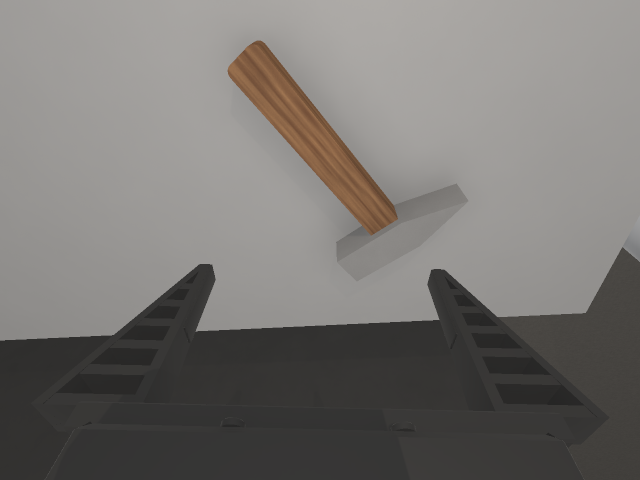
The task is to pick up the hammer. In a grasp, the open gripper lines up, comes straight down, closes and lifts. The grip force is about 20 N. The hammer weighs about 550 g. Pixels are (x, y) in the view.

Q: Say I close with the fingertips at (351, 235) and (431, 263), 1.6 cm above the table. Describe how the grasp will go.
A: It's held firmly, and lifts cleanly.
